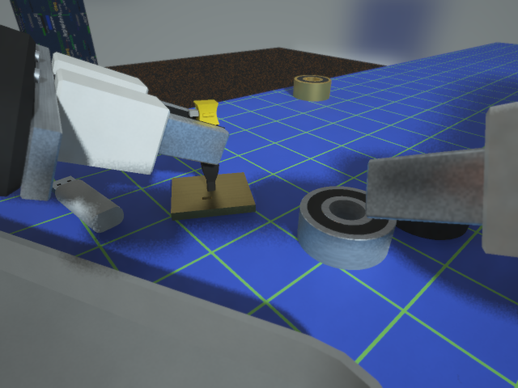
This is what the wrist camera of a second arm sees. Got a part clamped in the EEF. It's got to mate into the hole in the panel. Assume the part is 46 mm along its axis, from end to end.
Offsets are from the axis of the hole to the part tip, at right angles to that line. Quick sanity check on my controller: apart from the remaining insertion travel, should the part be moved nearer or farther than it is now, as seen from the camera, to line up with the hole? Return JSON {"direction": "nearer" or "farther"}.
{"direction": "nearer"}

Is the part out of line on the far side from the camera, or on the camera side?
On the far side from the camera, 6.9 mm.

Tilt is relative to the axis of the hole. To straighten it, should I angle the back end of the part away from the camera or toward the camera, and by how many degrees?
Toward the camera, 5 degrees

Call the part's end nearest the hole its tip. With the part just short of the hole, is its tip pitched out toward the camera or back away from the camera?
Out toward the camera

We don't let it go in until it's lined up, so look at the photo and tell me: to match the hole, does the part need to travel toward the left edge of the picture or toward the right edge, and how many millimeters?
Toward the left edge, 2.8 mm

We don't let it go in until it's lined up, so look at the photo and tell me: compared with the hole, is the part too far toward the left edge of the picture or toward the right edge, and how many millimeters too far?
Toward the right edge, 2.8 mm

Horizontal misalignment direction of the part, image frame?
right
